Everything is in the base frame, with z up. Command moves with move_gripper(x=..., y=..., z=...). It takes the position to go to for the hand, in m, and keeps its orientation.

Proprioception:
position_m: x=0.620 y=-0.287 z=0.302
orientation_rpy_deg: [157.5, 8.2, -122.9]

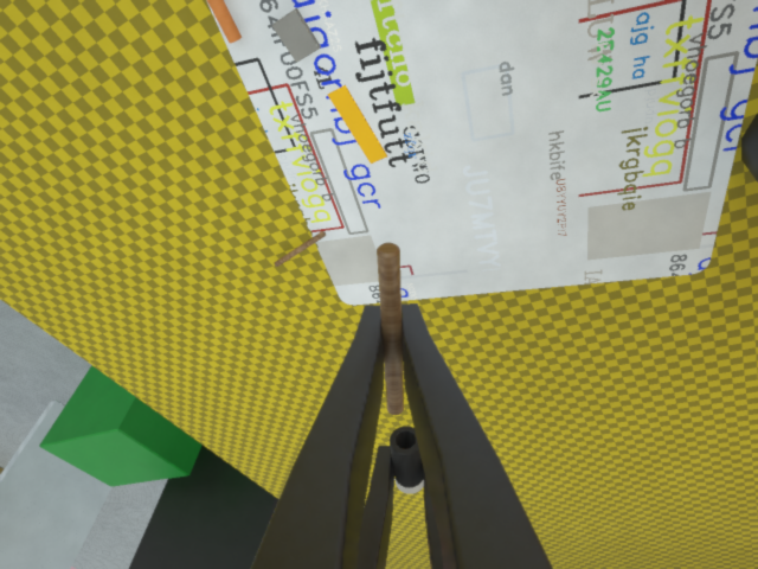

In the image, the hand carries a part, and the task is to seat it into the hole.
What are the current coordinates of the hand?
x=0.620 y=-0.287 z=0.302

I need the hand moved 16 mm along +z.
move_gripper(x=0.620, y=-0.287, z=0.318)

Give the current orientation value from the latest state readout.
[157.5, 8.2, -122.9]
